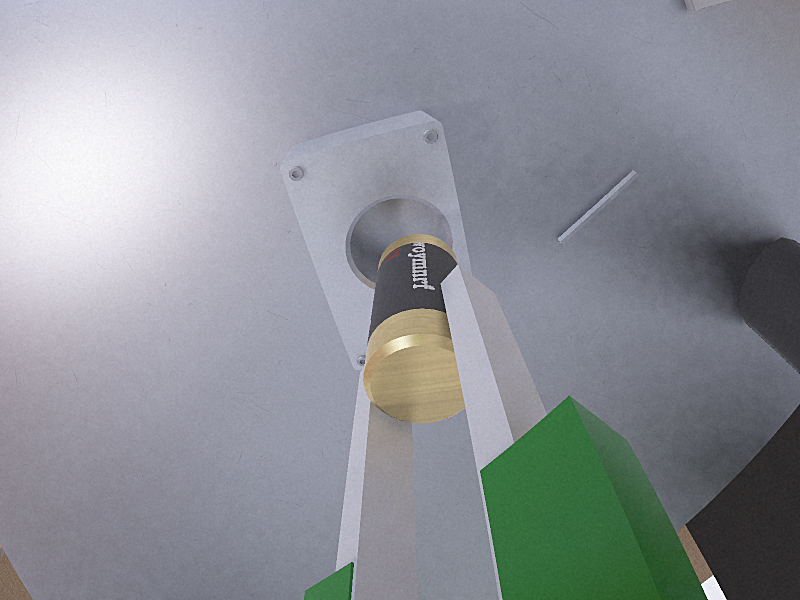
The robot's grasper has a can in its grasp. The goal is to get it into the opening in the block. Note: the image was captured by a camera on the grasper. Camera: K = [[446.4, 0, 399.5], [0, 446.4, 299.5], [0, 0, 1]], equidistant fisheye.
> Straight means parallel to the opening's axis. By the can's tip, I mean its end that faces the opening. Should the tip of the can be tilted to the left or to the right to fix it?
The tip should be tilted to the left.

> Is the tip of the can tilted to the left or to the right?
The tip is tilted to the right.

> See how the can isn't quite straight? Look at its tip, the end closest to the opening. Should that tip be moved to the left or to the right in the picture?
Left

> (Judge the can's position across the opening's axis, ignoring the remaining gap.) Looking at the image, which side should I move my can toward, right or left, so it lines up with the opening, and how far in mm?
Left, 4.4 mm

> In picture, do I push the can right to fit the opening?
No

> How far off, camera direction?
5.4 mm too far from the camera.

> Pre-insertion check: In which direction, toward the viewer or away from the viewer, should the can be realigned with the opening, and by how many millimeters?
Toward the viewer, 5.4 mm
